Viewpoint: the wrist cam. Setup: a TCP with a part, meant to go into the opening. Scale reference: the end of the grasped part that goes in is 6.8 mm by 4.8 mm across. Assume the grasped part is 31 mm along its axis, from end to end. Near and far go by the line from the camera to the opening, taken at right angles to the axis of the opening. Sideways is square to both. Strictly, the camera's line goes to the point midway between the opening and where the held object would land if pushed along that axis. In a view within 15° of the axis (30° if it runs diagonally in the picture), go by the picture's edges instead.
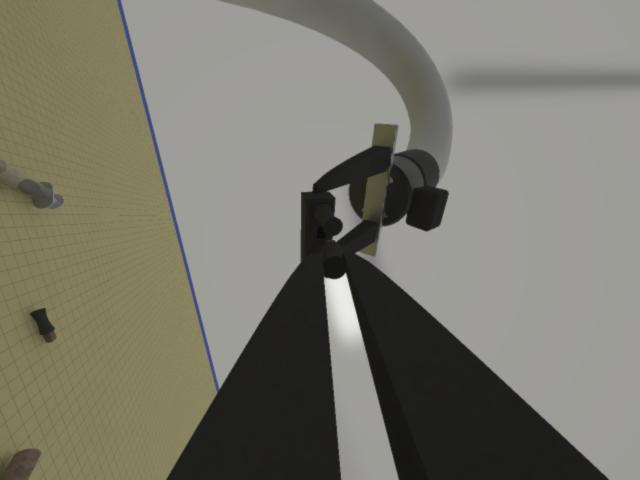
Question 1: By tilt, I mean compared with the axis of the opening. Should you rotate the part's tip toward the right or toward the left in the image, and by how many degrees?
Toward the left, 6°
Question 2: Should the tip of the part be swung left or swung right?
It should be swung left.
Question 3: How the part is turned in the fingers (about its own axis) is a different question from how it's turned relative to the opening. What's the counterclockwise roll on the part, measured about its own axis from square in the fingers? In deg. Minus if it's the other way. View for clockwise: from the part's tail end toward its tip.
0
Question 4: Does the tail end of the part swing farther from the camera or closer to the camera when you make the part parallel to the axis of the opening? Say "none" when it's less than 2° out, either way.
Farther
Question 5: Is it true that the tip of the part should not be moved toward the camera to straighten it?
No
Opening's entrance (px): [321, 232]
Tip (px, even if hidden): [330, 245]
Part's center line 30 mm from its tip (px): [334, 266]
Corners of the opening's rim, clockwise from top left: [317, 227], [326, 226], [326, 238], [316, 239]
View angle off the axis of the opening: 28°
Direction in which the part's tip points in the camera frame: [-0.03, -0.28, 0.96]
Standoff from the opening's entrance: 18.9 mm
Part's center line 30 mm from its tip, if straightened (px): [349, 277]
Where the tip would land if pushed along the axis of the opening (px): [321, 231]
